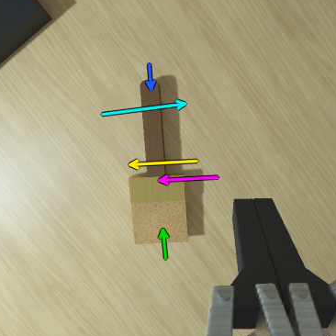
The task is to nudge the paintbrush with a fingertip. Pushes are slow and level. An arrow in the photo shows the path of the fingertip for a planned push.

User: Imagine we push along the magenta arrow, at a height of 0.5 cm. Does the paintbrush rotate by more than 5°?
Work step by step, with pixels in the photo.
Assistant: The push goes from (217, 177) to (159, 180).
In the photo, it goes mostly left.
The center of mass is at (157, 181).
The push's line passes through the center of mass.
Pushing left, through the center of mass, slides it with almost no turn.
Answer: No
